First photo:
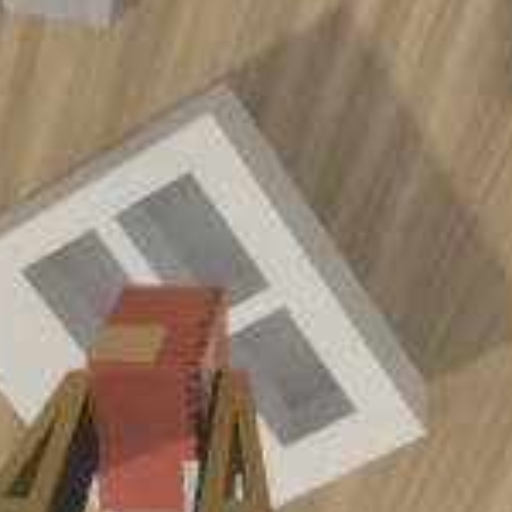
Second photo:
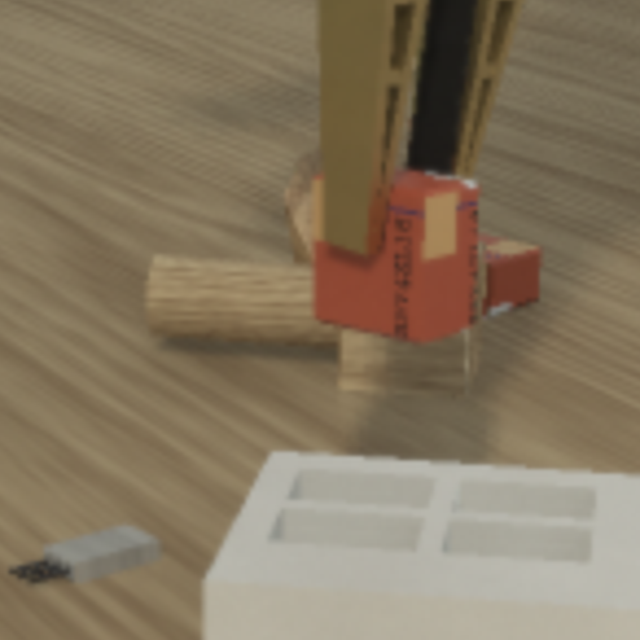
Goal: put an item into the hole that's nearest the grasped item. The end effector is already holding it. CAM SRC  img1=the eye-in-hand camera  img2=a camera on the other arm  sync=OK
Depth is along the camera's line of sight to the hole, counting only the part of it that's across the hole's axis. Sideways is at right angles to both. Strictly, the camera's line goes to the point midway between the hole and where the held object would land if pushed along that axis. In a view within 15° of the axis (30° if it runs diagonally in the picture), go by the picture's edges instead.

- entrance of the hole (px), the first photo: [192, 251]
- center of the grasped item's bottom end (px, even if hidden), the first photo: [180, 354]
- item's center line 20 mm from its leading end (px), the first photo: [152, 431]
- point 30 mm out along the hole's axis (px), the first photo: [154, 346]
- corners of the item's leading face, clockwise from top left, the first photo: [132, 288], [220, 290], [225, 417], [142, 415]
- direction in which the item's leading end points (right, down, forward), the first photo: [0.04, -0.42, 0.91]
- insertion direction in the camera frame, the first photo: [0.06, -0.44, 0.90]
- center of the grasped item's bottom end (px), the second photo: [394, 327]
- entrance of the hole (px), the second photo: [363, 488]
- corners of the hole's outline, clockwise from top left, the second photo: [300, 468], [437, 477], [428, 508], [286, 499]
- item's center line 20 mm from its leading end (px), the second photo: [396, 196]
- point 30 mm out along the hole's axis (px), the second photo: [368, 300]
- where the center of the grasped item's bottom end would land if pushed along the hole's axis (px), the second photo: [389, 489]
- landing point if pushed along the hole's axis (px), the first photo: [210, 272]

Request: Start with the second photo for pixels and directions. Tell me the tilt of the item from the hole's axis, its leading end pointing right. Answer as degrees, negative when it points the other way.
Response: 1

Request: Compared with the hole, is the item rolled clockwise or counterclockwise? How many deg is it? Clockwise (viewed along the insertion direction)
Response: clockwise, 32 degrees
